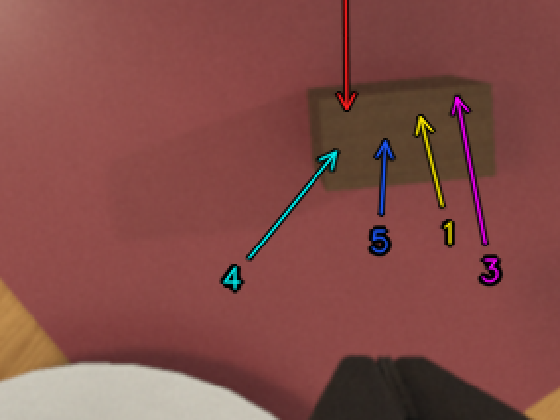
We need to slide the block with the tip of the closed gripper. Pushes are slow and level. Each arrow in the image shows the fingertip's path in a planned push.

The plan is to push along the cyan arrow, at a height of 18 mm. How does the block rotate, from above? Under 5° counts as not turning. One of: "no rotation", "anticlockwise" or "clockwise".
clockwise
